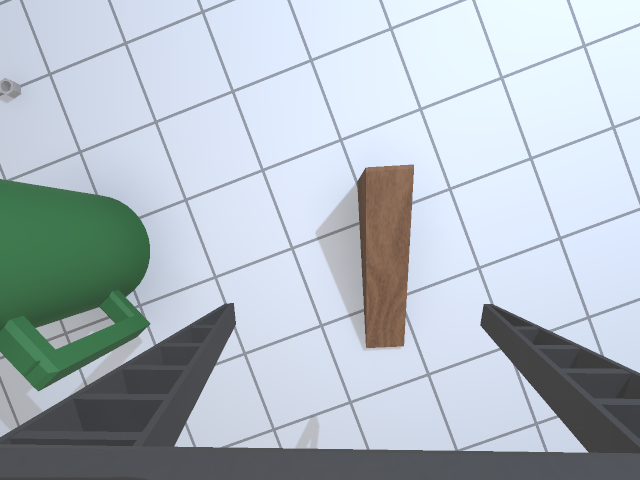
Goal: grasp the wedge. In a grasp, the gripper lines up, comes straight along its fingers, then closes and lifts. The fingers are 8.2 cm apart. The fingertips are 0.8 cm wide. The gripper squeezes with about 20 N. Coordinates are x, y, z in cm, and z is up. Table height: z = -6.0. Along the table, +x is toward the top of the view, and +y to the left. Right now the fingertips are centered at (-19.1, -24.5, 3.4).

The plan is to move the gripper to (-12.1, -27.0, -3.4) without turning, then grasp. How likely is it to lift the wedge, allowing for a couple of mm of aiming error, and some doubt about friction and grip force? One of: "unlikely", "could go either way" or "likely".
could go either way
